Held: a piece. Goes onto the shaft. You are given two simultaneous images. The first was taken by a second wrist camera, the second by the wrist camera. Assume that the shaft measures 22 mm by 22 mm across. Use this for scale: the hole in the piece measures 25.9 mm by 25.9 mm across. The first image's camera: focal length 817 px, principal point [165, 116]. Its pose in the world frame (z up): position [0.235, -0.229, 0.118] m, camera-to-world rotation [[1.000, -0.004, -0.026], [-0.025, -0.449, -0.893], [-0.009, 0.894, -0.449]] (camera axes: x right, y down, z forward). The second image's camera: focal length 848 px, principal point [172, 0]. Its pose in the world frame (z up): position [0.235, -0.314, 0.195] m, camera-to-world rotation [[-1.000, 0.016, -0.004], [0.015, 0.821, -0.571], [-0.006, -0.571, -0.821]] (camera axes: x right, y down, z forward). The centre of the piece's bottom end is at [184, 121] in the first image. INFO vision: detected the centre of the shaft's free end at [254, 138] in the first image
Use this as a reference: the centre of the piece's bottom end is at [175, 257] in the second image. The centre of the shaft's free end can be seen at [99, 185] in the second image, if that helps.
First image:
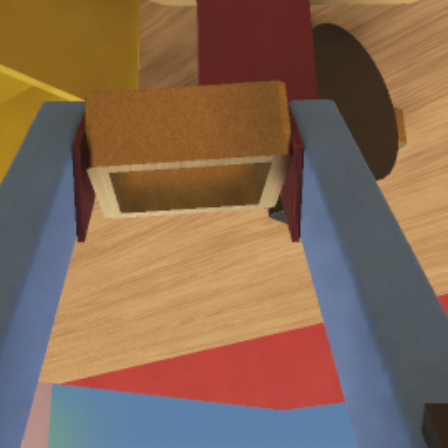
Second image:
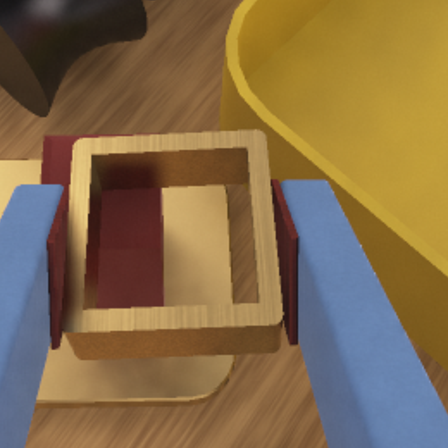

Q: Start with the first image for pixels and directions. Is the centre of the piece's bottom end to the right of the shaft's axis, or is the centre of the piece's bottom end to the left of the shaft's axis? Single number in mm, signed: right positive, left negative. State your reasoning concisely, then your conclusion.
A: Leading end at [184, 121], shaft at [254, 138]
Gap along the axis ≈ 3.4 mm
Pushed straight on, it lands at [184, 104]
Its miss has a component of 68.8 px left
Scale that way ≈ 5.34 px/mm
Offset = 68.8 / 5.34 = 12.9 mm
Final answer: -12.9
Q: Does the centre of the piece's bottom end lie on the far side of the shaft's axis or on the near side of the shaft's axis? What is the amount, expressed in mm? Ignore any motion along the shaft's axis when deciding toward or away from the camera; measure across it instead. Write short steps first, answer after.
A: The first image: leading end at [184, 121], shaft at [254, 138]
The second image: leading end at [175, 257], shaft at [99, 185]
Let g be the gap along the axis, d the offset away from the first image's camera, and s the offset to the right in the first image
s ≈ -12.9 mm
In the first image it looks -3.5 mm out along the axis: 0.91 g + 0.42 d + 0.02 s = -3.5
In the second image it looks -14.2 mm out along the axis: 0.39 g + 0.91 d + 0.15 s = -14.2
Solving: g = 3.3 mm, d = -14.9 mm
Final answer: Near side, 14.9 mm
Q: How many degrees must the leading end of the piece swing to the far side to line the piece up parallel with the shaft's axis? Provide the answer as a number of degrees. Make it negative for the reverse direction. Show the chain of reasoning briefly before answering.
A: If it were straight, the piece would be seen about 64° from end-on
It's seen about 69° from end-on
Its back end leans 69 - 64 = 5° to the far side, so its leading end points to the near side
Final answer: +5
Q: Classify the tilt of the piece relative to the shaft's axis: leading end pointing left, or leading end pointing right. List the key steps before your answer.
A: Leading end at [184, 121]
10 mm back along its center line: [188, 175]
If it were straight, that would be at [185, 173]
The difference has a component of 3.7 px right
At about 5.77 px/mm, that's 3.7 / 5.77 = 0.6 mm
Its back end leans asin(0.6 / 10) = 3° that way, so its leading end points left
Final answer: Left
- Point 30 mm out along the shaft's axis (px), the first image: [261, 290]
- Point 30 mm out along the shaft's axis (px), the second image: [84, 107]
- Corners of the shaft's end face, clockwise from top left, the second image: [52, 140], [149, 138], [149, 233], [45, 234]
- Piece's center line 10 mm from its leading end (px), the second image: [171, 231]
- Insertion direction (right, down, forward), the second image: [0.01, 0.57, 0.82]
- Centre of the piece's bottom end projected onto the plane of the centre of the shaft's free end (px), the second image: [175, 263]
